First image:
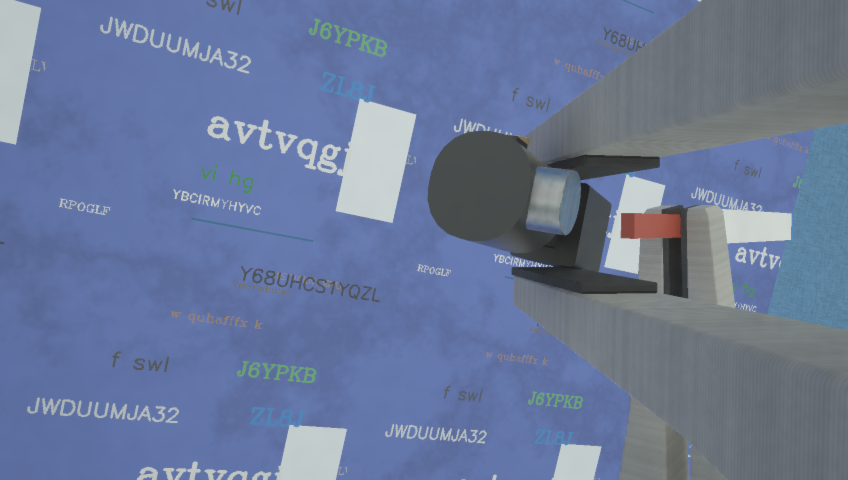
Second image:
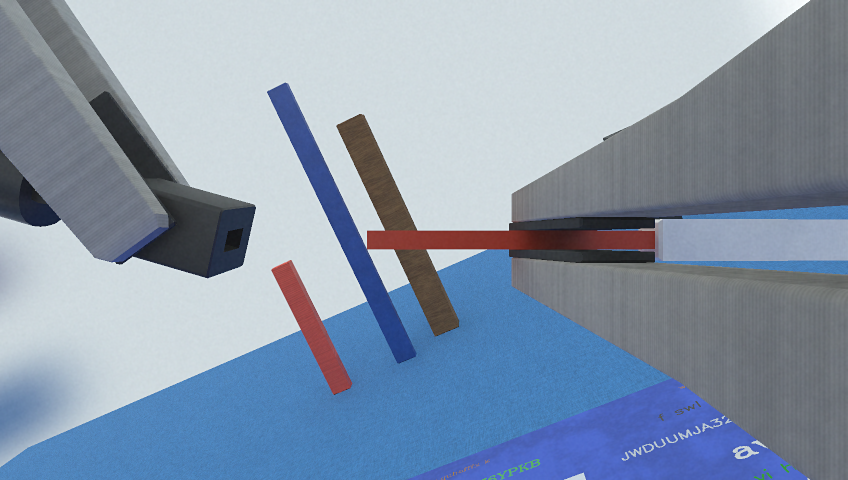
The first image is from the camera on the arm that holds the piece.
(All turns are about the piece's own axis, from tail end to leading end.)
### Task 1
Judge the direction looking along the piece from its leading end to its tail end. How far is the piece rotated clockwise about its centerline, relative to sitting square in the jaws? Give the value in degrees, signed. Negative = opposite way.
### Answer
-8

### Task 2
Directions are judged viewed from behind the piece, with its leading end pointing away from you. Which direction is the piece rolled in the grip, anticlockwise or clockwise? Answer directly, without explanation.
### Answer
clockwise
